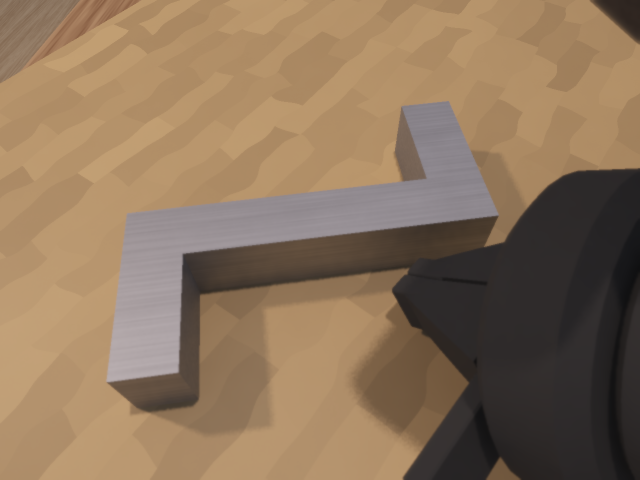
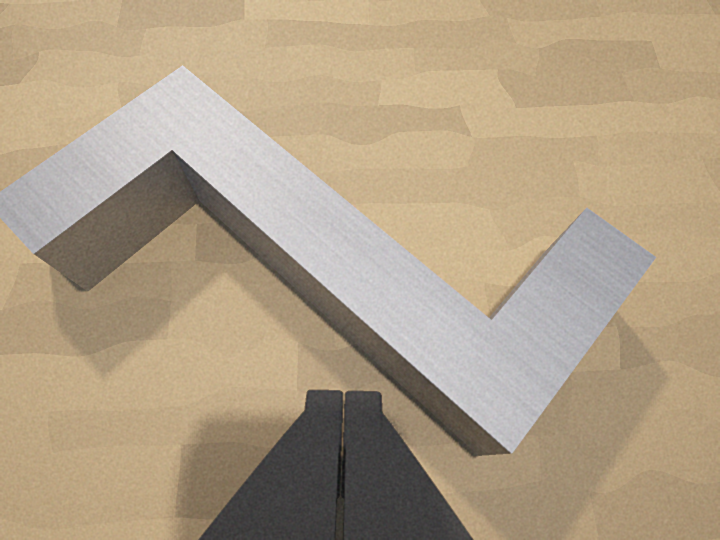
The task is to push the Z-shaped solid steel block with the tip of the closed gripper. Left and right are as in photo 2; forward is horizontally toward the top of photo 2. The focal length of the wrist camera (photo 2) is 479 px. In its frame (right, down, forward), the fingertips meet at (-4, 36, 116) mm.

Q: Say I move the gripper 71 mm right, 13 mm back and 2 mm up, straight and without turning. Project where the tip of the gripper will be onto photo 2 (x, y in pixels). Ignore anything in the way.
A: (646, 475)

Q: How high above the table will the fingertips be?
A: 13 mm

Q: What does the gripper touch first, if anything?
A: The Z-shaped solid steel block

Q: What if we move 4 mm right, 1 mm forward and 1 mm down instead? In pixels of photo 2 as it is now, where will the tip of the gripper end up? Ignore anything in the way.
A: (361, 414)
